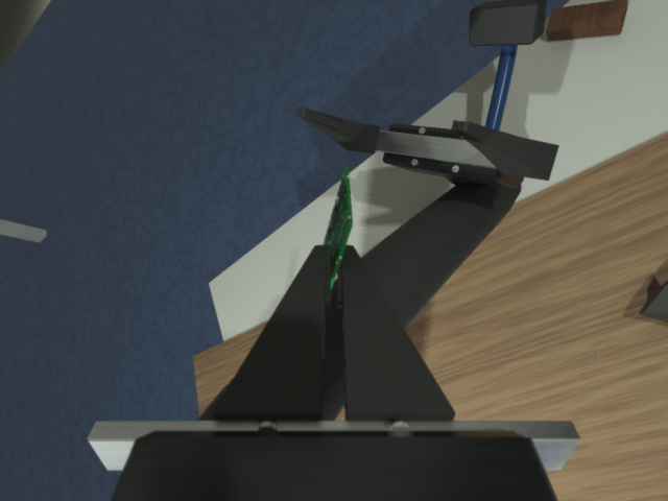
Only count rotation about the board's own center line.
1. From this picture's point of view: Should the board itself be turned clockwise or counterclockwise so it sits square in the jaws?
counterclockwise
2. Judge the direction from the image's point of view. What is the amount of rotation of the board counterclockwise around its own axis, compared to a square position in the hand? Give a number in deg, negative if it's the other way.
-13.9
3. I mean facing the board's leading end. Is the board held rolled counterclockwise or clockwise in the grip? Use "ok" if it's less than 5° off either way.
counterclockwise
